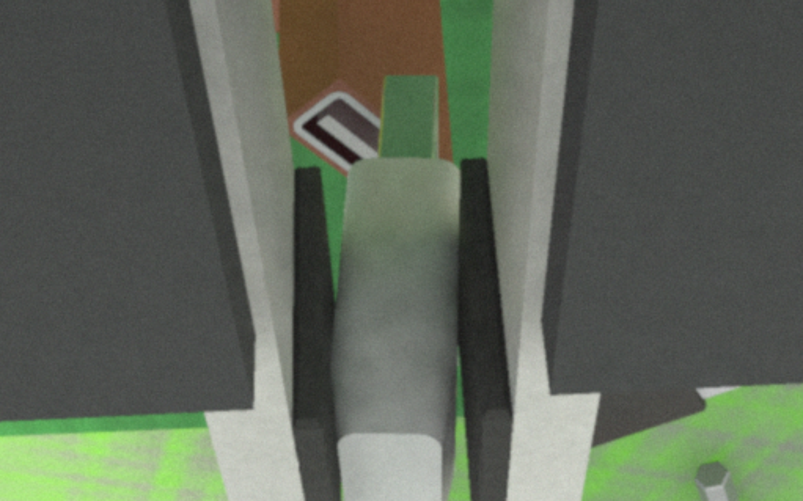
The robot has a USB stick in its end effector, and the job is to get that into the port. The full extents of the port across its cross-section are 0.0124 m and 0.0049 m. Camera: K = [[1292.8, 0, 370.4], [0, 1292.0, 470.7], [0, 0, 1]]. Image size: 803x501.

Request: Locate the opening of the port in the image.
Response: (367, 149)

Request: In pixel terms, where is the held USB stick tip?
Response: (412, 129)

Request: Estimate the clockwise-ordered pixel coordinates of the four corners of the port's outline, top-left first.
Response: (298, 126), (339, 95), (433, 170), (393, 197)

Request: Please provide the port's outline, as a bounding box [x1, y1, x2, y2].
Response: [298, 95, 433, 197]

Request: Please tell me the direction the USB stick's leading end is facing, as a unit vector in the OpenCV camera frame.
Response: [0.06, -0.83, 0.55]

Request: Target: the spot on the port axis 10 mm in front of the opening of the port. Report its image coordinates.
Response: (370, 232)

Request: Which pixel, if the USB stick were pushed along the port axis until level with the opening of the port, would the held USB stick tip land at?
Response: (411, 112)

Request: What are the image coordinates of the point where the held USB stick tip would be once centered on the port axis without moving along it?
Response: (368, 166)

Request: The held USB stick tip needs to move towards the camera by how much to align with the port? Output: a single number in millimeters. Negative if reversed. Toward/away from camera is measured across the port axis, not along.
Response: -4.1

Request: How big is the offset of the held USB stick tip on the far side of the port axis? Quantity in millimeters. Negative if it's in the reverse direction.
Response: -4.1

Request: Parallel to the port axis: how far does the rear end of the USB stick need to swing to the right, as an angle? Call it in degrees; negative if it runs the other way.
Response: 4.7

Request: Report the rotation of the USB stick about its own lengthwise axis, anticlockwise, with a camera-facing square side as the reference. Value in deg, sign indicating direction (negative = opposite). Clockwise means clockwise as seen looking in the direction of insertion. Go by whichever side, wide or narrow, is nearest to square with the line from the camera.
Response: 3.6

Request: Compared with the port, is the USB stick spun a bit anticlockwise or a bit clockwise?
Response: clockwise

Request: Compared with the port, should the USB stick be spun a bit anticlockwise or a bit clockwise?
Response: anticlockwise

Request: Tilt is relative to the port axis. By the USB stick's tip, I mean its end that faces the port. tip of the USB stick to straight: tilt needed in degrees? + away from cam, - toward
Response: -1.7°

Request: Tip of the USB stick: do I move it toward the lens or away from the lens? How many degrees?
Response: Toward the lens, 1.7°
